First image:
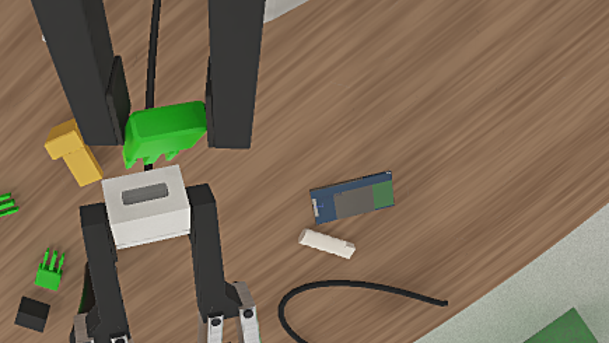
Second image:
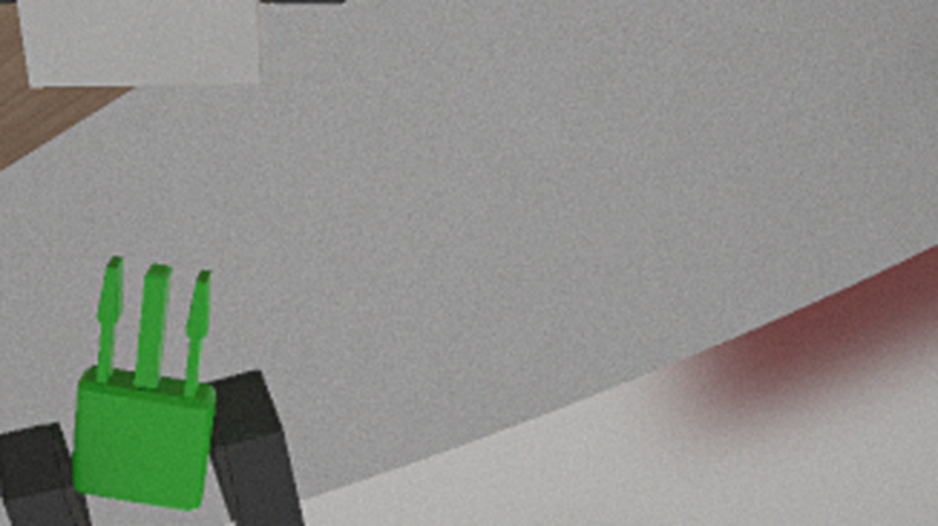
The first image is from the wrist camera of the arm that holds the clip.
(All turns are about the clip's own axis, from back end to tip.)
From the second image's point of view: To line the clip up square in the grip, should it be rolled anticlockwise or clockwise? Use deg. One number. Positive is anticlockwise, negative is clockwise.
17

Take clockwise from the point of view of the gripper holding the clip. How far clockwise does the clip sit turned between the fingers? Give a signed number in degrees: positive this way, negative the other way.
-17

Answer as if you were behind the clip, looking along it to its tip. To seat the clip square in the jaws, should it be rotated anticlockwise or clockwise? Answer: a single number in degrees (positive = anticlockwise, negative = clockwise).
-17

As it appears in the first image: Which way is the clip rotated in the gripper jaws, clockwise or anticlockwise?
Anticlockwise
